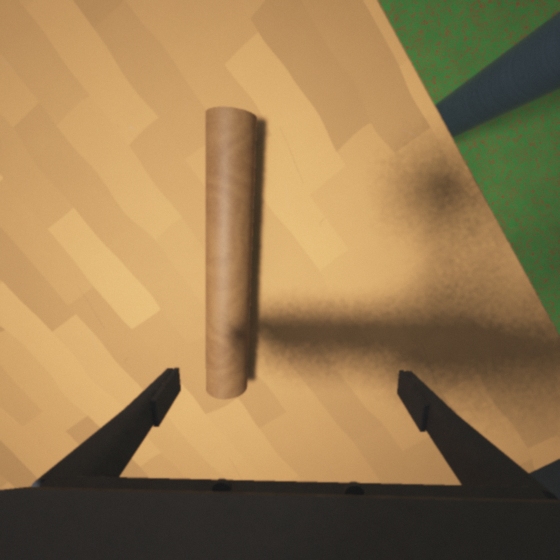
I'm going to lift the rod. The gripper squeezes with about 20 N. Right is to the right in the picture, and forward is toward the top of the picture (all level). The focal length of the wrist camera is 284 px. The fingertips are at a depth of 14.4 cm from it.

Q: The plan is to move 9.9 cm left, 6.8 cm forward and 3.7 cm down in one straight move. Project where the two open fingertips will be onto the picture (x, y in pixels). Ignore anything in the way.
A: (29, 238) and (213, 238)

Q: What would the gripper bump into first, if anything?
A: Nothing
